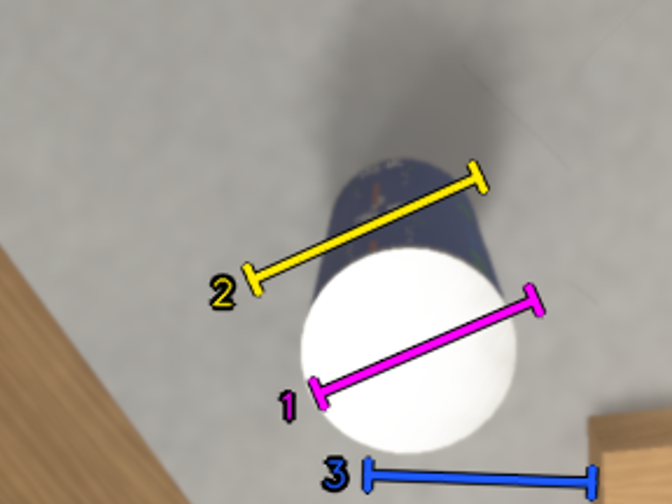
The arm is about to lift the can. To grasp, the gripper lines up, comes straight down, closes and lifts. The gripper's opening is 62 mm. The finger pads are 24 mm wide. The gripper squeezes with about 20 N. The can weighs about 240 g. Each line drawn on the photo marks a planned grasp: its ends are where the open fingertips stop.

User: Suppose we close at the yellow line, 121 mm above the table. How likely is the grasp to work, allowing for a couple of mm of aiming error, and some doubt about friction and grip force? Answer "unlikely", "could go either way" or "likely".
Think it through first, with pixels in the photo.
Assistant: Open fingertips: [252, 279] and [478, 177]
Way in: clear.
The fingers overlap it by 13 mm from their tips.
They meet a corner or a slope.
That's too steep for friction to hold.
Answer: unlikely
